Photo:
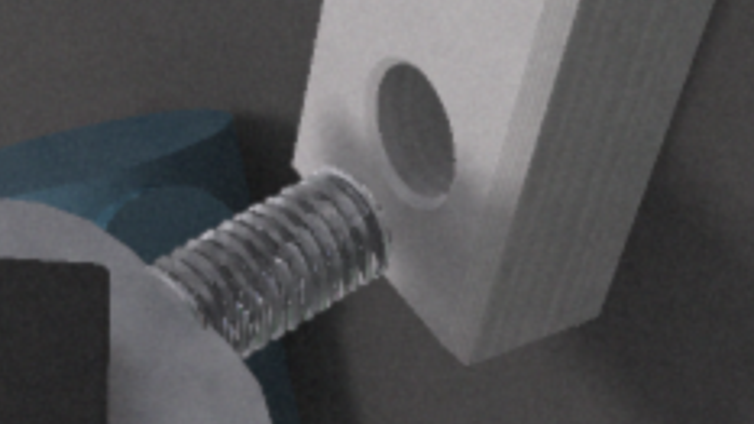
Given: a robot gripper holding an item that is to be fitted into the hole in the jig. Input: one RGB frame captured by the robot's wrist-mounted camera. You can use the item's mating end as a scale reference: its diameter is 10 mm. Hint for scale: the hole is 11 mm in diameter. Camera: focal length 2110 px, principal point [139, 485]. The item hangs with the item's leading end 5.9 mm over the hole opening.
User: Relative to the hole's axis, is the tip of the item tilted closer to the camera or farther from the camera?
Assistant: farther
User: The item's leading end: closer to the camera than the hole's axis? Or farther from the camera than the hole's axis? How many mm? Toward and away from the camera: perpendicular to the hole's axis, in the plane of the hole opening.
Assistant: farther, 2.1 mm
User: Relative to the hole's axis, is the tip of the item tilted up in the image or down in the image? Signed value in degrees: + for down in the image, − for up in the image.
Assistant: -9
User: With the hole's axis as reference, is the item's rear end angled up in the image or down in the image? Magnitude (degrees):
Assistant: down, 9 deg
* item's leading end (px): [353, 220]
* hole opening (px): [408, 134]
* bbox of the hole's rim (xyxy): [368, 65, 449, 200]
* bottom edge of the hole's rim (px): [429, 200]
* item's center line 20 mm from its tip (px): [155, 335]
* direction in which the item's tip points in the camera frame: [0.79, -0.48, 0.39]
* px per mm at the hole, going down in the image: 12.7
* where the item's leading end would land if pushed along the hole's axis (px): [414, 199]
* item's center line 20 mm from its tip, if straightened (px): [133, 297]
